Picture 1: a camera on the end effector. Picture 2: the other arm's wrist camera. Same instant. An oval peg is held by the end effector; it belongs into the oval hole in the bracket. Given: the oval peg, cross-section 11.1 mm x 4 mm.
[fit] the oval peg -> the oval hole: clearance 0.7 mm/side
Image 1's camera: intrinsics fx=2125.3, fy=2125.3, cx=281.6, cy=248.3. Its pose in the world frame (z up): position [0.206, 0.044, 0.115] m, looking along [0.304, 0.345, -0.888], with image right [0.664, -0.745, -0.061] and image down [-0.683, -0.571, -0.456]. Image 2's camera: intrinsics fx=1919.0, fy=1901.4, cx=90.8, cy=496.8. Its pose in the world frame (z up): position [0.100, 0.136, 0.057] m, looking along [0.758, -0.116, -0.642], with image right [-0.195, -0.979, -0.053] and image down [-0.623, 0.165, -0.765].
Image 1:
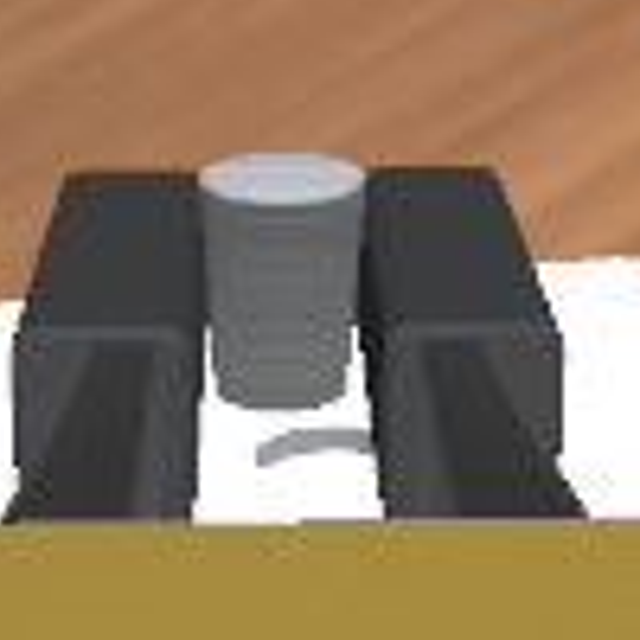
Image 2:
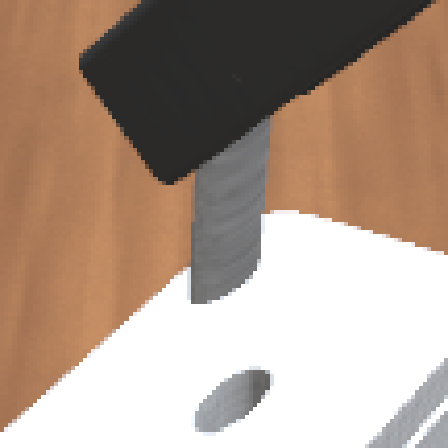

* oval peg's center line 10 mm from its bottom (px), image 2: (230, 189)
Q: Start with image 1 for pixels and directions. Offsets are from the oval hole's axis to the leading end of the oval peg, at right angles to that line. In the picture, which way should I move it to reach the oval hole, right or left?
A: right
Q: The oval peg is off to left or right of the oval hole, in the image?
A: Left
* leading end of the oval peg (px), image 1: (281, 390)
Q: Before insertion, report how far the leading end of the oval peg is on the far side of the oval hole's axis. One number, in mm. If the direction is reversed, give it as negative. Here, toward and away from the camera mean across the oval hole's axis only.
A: -0.6
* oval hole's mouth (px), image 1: (322, 453)
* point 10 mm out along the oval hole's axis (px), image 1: (316, 410)
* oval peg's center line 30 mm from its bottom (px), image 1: (282, 234)
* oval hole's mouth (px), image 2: (232, 400)
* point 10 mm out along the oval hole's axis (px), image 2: (231, 320)
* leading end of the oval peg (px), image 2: (224, 280)
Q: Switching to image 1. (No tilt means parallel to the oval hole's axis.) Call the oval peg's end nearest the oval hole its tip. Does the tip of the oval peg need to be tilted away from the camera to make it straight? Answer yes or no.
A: no
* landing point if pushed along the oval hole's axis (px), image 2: (225, 416)
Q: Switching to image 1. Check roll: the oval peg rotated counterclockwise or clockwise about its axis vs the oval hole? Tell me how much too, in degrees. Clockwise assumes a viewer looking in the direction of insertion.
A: clockwise, 2.0°
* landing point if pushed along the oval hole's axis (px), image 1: (292, 464)
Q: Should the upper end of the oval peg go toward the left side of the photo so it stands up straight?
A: Yes
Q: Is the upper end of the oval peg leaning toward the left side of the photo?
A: No
